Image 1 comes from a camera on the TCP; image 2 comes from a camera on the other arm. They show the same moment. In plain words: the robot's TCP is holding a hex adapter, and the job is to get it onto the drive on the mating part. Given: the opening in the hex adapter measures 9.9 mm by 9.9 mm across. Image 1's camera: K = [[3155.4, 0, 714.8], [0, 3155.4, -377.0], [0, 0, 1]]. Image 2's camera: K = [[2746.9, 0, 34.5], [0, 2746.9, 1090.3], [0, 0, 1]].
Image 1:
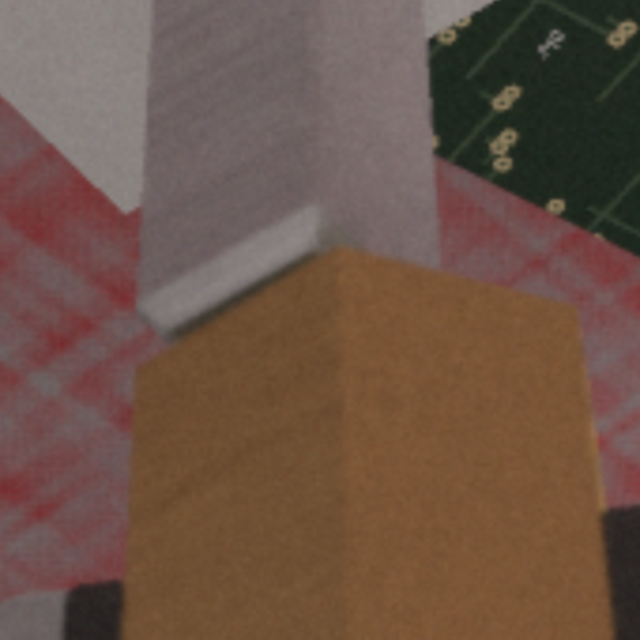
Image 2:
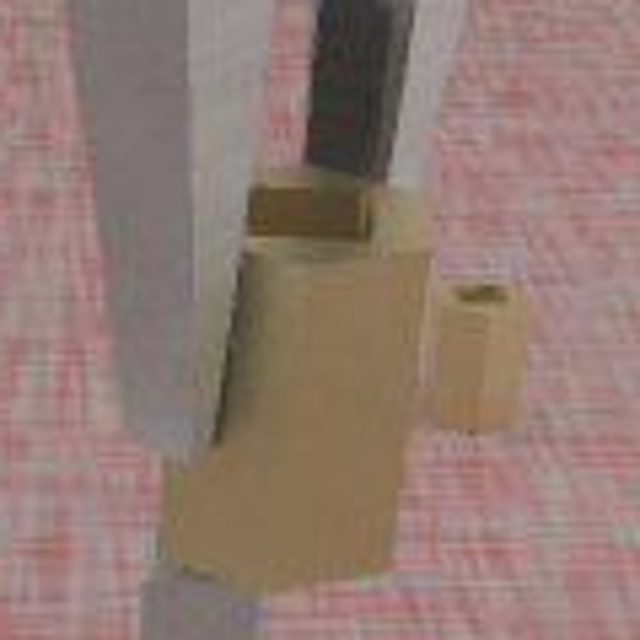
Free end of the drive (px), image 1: [291, 341]
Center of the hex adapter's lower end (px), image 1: [374, 418]
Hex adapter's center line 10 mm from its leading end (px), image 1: [381, 612]
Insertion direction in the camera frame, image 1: [-0.12, -0.52, 0.84]
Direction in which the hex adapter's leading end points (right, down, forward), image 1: [-0.12, -0.55, 0.83]
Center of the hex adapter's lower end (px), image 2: [272, 534]
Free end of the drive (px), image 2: [206, 542]
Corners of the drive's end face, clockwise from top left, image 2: [159, 518], [259, 523], [255, 567], [152, 561]
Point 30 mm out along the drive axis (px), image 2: [226, 157]
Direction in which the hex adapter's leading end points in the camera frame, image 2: [-0.04, 0.79, 0.61]
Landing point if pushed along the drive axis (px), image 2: [271, 543]
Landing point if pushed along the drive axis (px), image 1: [374, 405]
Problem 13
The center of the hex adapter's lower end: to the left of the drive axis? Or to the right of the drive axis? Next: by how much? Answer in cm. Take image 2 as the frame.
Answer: Right, 0.5 cm
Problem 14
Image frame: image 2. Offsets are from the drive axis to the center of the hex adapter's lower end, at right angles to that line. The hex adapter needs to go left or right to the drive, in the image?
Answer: Left
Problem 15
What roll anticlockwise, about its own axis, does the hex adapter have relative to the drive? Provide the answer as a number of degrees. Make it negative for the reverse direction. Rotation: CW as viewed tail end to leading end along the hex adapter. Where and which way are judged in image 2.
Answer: +2.7
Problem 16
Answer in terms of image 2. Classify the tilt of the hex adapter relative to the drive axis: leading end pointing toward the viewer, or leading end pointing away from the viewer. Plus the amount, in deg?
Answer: Away, 1.1°
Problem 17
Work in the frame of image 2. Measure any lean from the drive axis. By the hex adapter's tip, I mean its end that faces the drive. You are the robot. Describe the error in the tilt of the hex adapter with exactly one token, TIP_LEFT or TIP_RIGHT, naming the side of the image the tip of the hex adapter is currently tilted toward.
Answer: TIP_LEFT
